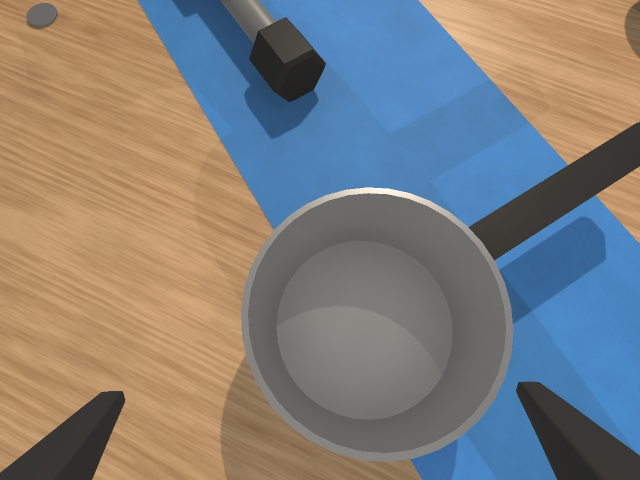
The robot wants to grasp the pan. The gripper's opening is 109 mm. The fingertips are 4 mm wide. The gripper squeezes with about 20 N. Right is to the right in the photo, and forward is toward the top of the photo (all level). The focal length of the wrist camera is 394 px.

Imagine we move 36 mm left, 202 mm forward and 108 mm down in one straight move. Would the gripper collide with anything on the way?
No.

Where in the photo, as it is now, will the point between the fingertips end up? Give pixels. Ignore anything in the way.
(269, 79)

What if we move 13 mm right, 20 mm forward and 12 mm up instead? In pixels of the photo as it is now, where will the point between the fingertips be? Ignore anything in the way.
(369, 310)

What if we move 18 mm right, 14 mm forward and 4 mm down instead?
(382, 339)

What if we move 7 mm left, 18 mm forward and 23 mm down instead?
(299, 332)
